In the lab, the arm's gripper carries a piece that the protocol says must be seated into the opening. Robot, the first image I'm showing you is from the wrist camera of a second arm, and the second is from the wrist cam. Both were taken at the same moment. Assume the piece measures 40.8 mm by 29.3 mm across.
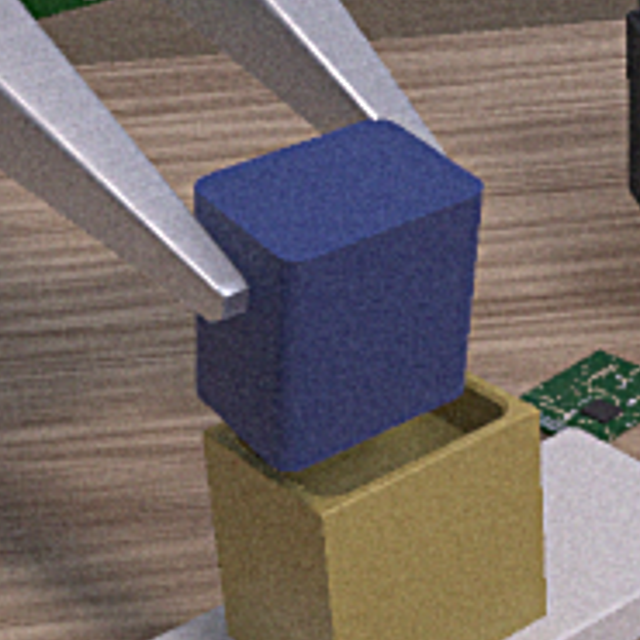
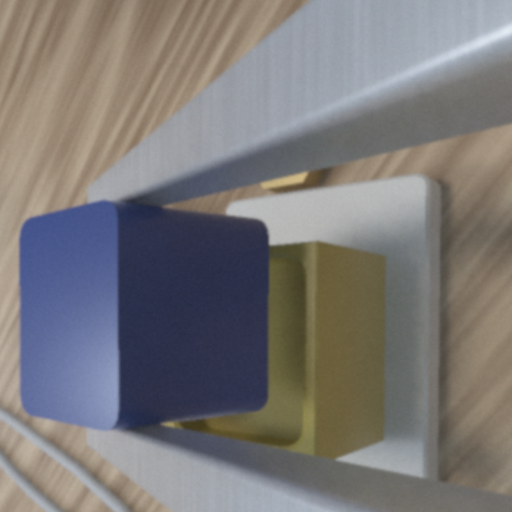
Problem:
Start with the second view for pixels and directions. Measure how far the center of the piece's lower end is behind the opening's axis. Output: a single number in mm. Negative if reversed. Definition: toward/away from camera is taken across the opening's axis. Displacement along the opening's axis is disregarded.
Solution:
+0.3
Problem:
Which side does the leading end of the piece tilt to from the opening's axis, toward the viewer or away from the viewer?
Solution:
Toward
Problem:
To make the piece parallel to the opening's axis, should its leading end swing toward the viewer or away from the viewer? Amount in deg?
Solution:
10.5° away
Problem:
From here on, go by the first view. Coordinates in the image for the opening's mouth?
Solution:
[370, 418]
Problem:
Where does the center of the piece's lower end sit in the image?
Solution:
[330, 387]
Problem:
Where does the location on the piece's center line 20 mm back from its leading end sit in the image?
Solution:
[334, 295]
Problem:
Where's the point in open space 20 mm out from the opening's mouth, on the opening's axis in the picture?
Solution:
[361, 321]
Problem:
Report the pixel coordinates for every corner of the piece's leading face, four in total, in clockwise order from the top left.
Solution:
[186, 385], [371, 308], [473, 390], [283, 478]
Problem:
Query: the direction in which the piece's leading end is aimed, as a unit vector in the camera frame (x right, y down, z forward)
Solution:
[-0.05, 0.85, 0.52]
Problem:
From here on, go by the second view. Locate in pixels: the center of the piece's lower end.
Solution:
[209, 315]
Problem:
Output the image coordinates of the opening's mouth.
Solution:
[233, 351]
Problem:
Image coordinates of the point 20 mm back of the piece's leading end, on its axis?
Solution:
[146, 316]
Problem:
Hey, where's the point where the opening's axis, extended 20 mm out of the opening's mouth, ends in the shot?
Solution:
[188, 353]
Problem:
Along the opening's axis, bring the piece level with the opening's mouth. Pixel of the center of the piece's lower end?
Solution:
[231, 316]
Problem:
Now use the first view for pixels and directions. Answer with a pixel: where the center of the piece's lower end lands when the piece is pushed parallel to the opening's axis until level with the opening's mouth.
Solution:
[335, 437]
